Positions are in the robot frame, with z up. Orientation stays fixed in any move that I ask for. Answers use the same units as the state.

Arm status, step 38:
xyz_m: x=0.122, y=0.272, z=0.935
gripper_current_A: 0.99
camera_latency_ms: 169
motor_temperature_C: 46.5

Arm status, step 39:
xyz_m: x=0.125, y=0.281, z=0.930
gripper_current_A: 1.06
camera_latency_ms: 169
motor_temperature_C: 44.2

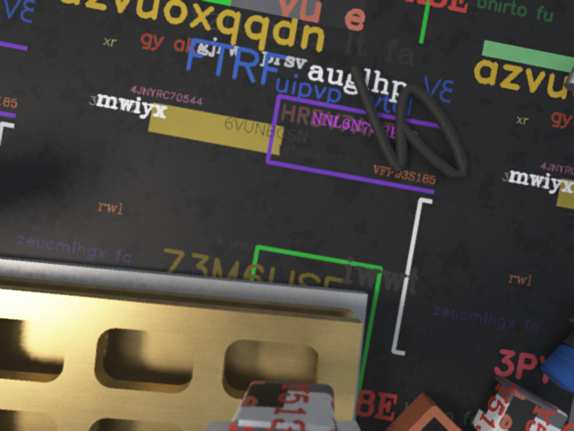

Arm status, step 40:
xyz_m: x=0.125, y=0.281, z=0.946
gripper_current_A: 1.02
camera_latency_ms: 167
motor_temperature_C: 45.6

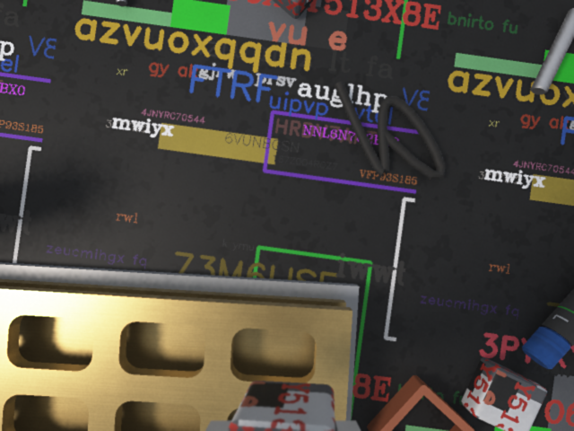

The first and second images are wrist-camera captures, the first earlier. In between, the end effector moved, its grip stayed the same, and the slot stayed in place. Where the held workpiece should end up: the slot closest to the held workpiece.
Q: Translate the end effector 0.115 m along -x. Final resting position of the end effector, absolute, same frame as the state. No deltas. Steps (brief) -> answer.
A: Now at x=0.125, y=0.281, z=0.946
Move by x=-0.115, y=0.000, z=0.000
x: 0.125 - 0.115 = 0.010
y: 0.281 + 0.000 = 0.281
z: 0.946 + 0.000 = 0.946
Answer: x=0.010, y=0.281, z=0.946

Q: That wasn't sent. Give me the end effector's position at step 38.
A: x=0.122, y=0.272, z=0.935
